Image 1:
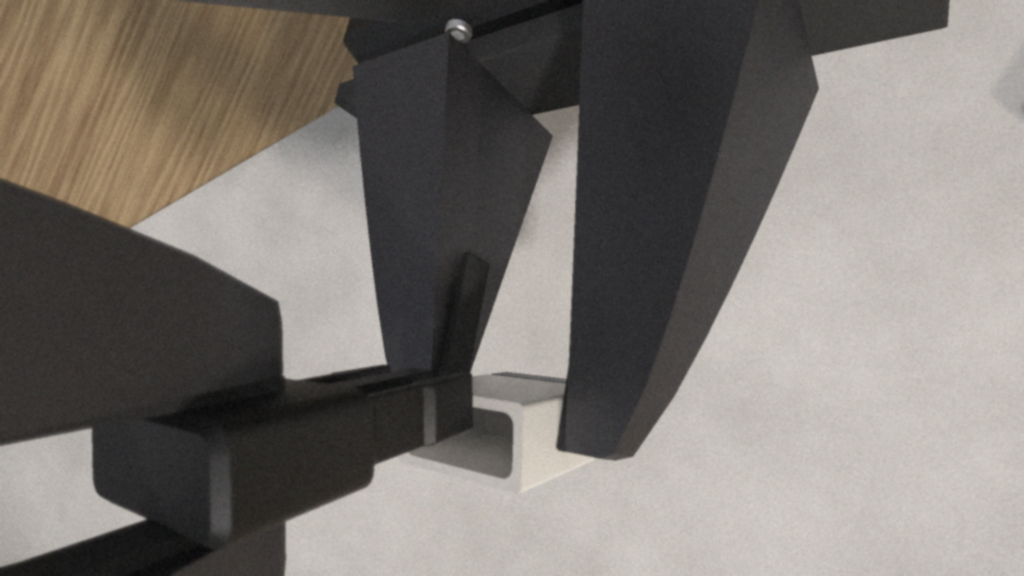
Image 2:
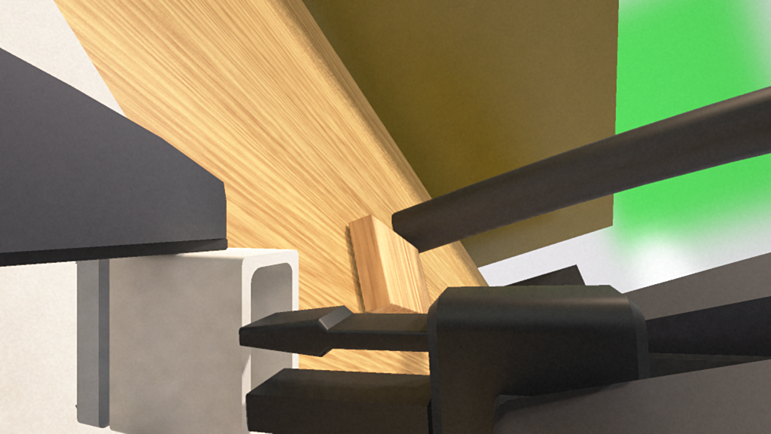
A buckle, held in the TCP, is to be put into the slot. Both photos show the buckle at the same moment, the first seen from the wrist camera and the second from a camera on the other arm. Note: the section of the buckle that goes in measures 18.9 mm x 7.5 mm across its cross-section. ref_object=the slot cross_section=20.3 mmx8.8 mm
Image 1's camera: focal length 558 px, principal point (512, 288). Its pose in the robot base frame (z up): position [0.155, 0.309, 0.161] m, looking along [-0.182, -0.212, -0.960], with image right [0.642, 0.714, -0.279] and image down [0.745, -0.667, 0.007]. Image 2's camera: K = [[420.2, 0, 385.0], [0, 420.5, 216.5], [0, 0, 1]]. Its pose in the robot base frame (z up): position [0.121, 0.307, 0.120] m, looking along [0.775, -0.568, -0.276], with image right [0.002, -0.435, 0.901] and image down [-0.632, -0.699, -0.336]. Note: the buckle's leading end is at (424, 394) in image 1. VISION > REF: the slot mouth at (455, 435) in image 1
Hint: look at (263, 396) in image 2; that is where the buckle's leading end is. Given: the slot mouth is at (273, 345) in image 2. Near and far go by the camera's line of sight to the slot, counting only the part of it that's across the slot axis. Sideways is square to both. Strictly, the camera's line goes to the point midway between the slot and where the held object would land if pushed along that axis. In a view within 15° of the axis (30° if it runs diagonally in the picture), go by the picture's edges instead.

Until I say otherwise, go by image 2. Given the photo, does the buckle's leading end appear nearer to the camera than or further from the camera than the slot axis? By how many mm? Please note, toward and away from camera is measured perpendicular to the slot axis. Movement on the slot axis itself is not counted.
4 mm nearer
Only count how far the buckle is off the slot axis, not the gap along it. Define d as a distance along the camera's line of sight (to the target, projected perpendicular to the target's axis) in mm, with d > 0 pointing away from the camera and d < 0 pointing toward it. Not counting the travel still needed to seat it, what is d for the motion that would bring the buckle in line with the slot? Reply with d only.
4
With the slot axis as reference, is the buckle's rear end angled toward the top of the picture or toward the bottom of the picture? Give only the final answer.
Up
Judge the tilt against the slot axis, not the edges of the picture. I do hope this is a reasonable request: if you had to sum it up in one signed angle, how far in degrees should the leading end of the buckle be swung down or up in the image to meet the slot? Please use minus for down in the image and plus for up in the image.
+4°
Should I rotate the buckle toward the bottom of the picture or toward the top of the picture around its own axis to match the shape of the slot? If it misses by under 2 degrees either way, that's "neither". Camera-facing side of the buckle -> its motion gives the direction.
neither
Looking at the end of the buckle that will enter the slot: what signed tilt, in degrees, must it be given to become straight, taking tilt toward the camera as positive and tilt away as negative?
-2°
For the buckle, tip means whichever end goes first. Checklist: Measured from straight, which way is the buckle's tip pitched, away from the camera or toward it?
The tip is pitched 2° toward the camera.
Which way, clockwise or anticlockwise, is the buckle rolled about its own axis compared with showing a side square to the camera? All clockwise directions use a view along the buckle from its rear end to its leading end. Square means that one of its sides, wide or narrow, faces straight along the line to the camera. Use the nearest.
Anticlockwise
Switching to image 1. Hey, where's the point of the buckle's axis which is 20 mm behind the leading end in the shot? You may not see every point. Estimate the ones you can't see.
(305, 426)
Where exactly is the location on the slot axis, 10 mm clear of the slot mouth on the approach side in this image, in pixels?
(403, 448)
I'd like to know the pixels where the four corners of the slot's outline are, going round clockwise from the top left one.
(406, 395), (514, 413), (512, 481), (404, 453)
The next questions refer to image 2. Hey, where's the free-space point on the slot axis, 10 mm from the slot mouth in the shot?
(346, 354)
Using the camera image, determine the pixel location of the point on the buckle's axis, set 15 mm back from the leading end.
(395, 406)
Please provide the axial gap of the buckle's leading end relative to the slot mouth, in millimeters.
3
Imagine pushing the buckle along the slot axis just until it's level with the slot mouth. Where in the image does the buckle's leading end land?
(243, 393)
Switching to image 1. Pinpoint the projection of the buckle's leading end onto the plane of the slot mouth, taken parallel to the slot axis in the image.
(437, 392)
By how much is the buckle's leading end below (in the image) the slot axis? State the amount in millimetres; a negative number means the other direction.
-6
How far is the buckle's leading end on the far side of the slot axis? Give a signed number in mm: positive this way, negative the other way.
2
